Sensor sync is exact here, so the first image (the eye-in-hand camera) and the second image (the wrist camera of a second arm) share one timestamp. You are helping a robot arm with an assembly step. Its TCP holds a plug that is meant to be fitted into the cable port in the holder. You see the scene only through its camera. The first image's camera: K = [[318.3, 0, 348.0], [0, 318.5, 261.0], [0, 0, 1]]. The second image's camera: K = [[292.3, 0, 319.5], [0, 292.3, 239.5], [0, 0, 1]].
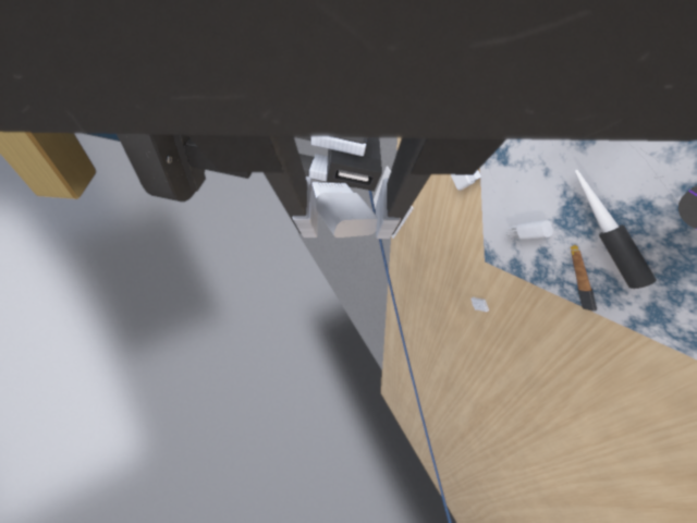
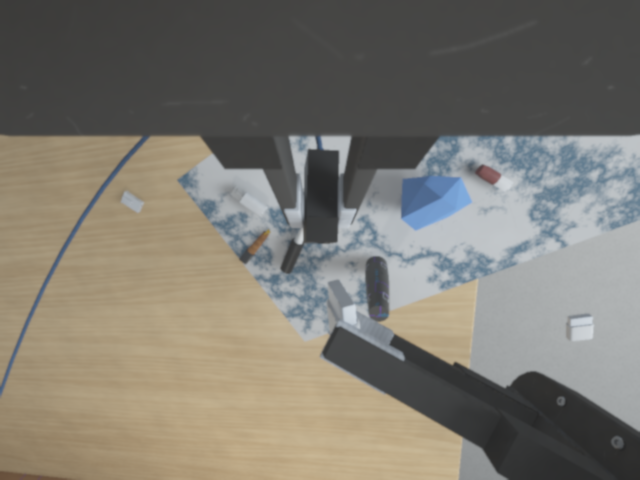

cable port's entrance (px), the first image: [353, 177]
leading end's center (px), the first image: [327, 188]
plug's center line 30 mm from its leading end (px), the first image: [353, 222]
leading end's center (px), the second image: [340, 292]
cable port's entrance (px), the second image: [318, 243]
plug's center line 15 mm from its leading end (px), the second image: [342, 316]
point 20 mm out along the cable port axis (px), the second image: [318, 279]
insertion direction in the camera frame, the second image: [0.02, -1.00, 0.04]
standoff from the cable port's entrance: 25 mm
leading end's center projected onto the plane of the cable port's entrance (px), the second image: [341, 242]
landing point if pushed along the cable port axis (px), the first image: [328, 159]

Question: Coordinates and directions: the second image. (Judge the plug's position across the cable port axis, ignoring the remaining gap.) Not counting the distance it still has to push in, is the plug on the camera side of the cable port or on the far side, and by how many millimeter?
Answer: On the camera side, 16 mm.

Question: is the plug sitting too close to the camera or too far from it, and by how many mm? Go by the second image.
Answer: too close to the camera, 16 mm

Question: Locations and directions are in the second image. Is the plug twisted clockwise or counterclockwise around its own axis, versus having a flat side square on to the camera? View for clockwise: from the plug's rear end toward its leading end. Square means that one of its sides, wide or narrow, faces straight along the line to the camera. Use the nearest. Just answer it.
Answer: clockwise

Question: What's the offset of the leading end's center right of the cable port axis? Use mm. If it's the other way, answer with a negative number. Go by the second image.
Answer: +12

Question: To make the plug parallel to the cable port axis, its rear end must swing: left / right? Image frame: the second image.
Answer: left

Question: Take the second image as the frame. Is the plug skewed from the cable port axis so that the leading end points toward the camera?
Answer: yes

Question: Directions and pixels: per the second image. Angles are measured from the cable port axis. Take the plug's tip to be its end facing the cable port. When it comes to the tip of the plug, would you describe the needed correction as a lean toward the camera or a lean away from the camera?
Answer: Away

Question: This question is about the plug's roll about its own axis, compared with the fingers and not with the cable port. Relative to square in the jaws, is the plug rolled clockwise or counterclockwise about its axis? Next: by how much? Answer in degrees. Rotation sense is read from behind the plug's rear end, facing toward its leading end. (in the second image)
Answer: clockwise, 21 deg

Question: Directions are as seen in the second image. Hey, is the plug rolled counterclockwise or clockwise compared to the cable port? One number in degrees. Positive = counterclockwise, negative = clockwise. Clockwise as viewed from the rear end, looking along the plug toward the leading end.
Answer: -8

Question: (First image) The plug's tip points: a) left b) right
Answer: a
